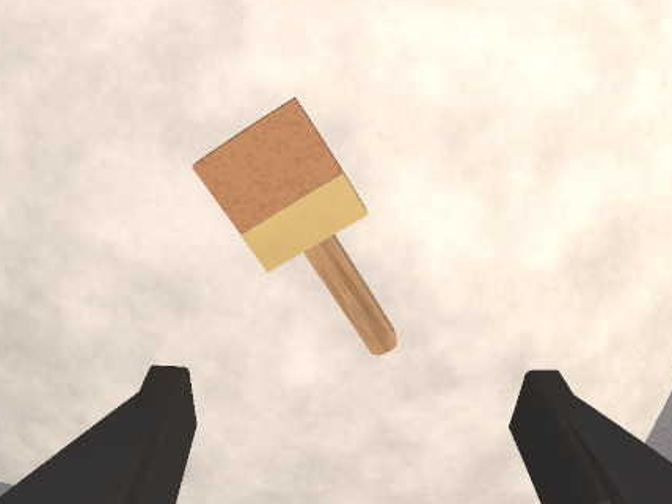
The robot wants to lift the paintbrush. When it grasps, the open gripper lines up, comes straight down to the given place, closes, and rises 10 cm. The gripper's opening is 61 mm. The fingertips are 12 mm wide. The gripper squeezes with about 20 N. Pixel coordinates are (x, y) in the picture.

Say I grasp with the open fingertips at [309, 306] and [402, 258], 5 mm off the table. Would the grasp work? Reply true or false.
true
